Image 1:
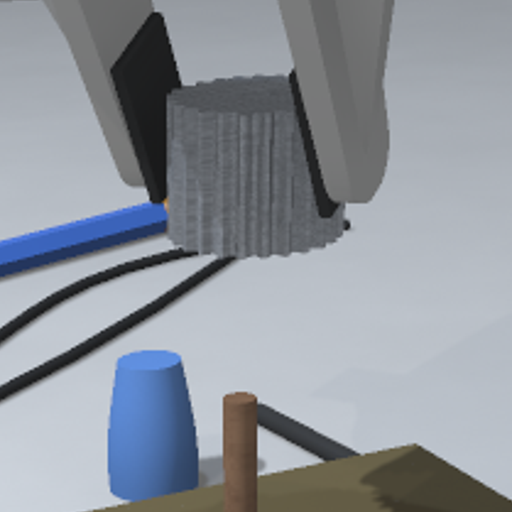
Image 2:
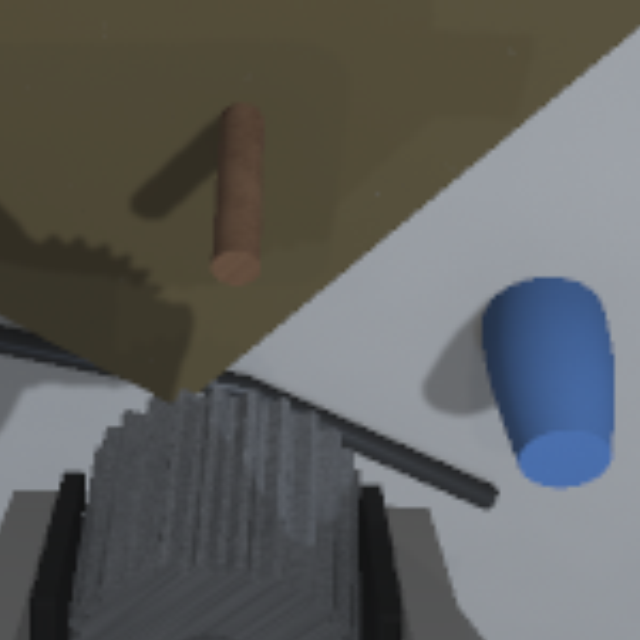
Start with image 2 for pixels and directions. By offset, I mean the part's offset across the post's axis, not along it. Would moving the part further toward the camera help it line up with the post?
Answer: Yes
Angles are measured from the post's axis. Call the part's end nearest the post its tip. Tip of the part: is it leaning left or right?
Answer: Right.
